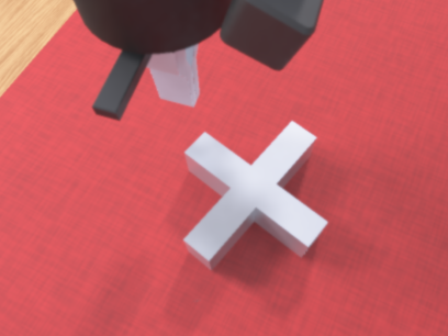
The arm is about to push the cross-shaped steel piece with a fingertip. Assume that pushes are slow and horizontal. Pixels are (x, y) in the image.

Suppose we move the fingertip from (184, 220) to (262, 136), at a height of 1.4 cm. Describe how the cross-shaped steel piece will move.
It slides, and turns clockwise by about 45° (seen from above).
